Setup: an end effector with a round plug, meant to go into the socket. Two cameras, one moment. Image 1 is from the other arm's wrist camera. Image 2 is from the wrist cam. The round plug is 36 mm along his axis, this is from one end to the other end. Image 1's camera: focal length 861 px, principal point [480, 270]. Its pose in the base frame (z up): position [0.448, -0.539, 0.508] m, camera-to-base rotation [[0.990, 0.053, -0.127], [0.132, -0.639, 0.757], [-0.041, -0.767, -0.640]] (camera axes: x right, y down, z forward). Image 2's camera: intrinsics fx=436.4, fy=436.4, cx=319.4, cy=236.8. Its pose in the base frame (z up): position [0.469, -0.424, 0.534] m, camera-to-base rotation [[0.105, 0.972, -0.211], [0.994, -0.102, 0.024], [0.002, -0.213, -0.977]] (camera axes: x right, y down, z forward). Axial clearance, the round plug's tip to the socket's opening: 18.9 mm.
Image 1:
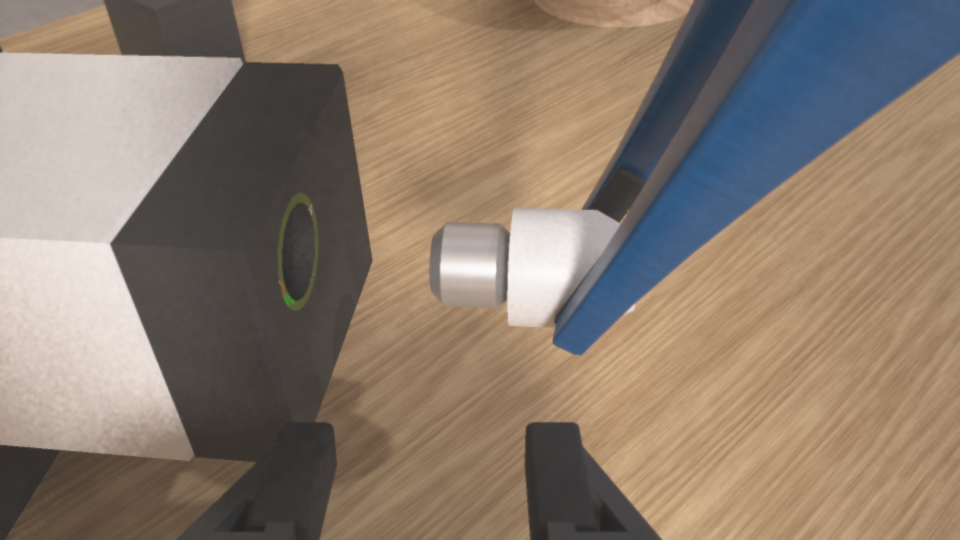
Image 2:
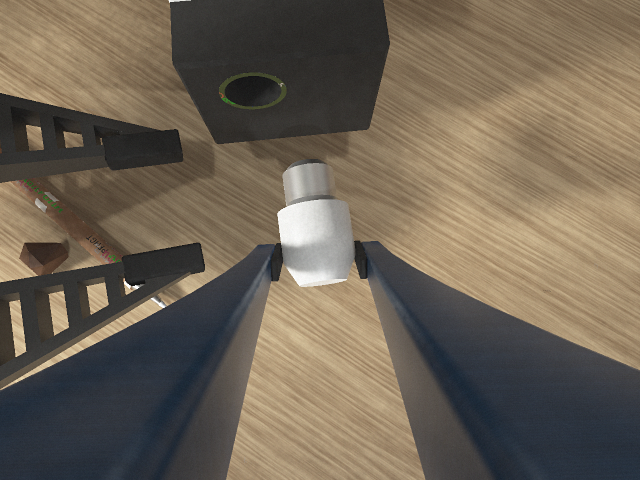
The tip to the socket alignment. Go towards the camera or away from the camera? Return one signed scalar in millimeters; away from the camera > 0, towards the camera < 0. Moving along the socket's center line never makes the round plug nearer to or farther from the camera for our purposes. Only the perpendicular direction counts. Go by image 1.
-17.5

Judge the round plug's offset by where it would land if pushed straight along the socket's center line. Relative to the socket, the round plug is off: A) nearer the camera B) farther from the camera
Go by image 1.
B

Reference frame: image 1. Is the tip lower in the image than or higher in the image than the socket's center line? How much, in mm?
0.7 mm lower

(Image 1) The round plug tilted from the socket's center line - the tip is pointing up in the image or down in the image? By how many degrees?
1° down

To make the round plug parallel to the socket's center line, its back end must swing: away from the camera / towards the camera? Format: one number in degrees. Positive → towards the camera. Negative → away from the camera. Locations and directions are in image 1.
2

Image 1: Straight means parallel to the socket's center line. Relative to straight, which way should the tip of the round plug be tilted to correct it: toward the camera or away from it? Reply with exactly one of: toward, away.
away
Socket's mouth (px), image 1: [299, 251]
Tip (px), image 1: [433, 263]
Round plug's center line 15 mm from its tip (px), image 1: [517, 266]
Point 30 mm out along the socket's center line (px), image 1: [483, 261]
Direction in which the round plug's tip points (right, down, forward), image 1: [-0.99, -0.04, 0.09]
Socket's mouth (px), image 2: [253, 92]
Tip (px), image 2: [306, 165]
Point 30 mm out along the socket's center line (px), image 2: [261, 192]
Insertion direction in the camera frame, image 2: [-0.11, -0.97, 0.21]
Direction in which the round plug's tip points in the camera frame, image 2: [-0.14, -0.97, 0.20]
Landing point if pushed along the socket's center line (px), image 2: [300, 108]
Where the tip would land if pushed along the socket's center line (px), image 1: [331, 257]
